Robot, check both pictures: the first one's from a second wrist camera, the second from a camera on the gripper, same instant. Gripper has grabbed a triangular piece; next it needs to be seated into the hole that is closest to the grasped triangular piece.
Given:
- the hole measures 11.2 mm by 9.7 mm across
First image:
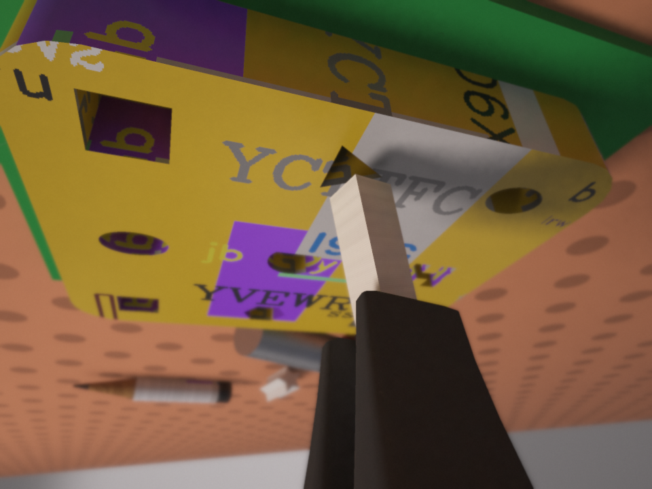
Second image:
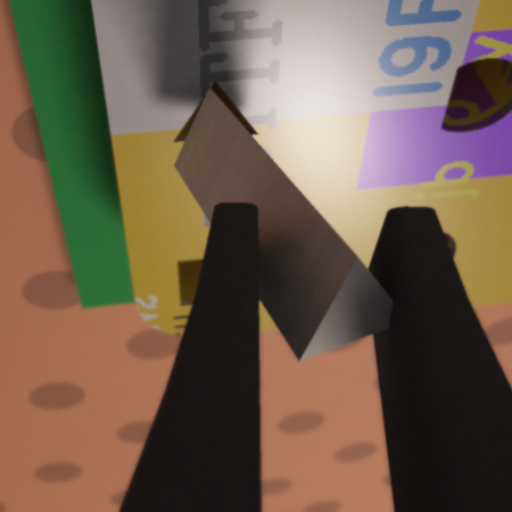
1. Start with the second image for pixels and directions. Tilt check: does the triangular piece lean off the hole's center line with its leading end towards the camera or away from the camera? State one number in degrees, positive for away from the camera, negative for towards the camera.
+12

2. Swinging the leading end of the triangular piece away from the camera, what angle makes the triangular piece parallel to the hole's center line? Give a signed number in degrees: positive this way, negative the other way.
-12

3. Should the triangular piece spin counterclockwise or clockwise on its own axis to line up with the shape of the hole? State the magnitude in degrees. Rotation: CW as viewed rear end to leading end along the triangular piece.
0°

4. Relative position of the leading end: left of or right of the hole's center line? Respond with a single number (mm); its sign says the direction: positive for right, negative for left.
-1

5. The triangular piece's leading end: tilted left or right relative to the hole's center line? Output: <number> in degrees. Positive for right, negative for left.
-16

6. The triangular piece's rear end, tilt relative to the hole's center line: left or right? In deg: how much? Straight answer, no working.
right, 16°

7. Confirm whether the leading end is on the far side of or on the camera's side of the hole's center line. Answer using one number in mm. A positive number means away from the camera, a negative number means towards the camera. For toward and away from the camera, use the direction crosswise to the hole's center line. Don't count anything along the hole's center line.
-1

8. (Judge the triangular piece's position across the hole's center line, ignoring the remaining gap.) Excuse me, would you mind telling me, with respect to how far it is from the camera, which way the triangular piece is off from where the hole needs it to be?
Too near the camera
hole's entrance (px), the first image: (348, 170)
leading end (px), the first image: (358, 186)
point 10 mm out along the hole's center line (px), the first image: (353, 219)
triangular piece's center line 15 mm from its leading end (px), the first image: (377, 274)
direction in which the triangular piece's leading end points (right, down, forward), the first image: [-0.19, -0.96, 0.19]
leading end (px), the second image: (213, 132)
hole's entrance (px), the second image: (215, 120)
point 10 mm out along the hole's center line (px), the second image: (226, 178)
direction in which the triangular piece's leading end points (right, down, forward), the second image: [-0.37, -0.43, 0.83]
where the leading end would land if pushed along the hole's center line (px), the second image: (209, 113)
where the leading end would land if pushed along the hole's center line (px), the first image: (356, 169)

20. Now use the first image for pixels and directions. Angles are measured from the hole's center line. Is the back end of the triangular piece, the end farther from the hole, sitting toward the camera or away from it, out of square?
Away from it

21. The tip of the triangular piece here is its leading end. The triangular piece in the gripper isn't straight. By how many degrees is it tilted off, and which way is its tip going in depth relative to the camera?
20°, tip toward the camera
